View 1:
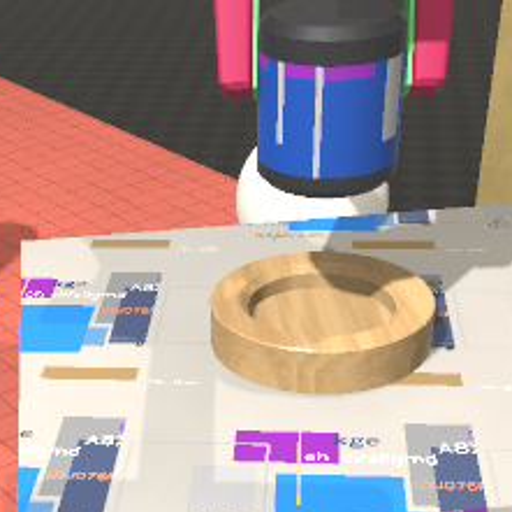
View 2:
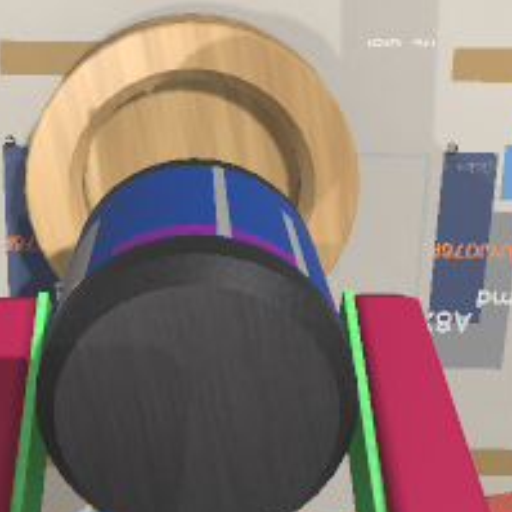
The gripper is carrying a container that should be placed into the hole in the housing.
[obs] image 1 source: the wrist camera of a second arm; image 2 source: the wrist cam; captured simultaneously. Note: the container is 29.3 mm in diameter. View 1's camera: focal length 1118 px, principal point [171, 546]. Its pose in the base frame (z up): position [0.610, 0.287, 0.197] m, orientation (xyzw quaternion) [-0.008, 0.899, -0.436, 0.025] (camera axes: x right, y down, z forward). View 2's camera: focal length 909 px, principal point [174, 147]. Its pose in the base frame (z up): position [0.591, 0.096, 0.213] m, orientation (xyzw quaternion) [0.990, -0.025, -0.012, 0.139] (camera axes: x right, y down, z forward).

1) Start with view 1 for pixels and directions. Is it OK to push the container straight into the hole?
Yes. It's lined up and straight, so push it straight in.
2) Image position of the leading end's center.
[325, 176]
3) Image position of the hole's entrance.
[321, 296]
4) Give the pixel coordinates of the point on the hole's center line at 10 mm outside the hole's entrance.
[323, 255]
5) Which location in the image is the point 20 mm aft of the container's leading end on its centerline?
[330, 77]
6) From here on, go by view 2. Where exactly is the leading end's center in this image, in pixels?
[194, 268]
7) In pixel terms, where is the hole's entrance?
[191, 190]
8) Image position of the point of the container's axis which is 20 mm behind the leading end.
[195, 347]
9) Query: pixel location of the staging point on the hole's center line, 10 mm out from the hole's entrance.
[191, 213]
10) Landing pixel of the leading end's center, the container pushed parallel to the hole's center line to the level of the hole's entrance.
[193, 195]
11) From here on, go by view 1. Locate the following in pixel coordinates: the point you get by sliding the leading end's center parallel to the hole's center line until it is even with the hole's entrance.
[320, 295]
